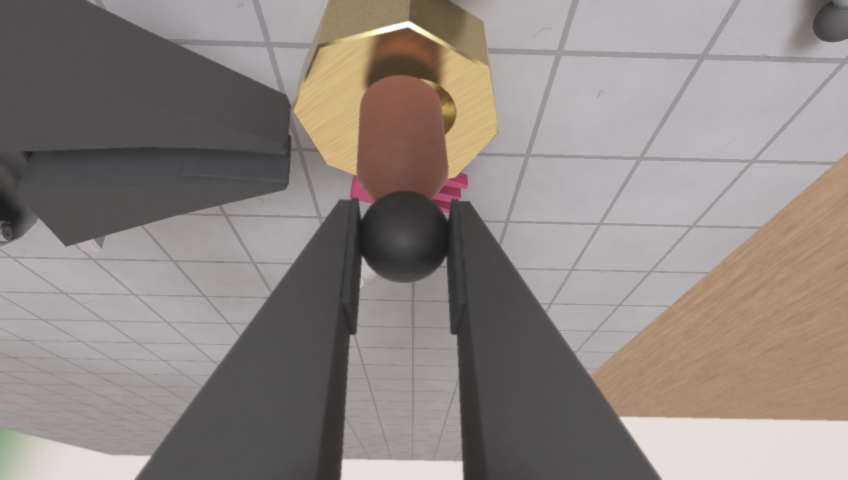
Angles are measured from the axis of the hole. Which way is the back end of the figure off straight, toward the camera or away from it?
Toward the camera, by 2°.
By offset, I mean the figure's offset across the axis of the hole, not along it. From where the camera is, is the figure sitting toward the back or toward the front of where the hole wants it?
front
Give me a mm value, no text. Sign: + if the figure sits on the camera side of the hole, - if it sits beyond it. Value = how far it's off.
5.7
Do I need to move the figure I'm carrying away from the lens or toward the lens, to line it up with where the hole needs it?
I need to move it away from the lens.
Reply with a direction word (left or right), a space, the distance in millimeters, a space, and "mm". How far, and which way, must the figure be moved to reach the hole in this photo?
right 4.4 mm
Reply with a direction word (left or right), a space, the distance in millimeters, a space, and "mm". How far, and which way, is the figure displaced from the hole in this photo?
left 4.4 mm
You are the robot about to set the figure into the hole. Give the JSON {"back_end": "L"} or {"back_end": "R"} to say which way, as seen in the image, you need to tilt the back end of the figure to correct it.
{"back_end": "L"}
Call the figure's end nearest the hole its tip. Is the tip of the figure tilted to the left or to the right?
The tip is tilted to the left.
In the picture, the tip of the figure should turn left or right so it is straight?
right
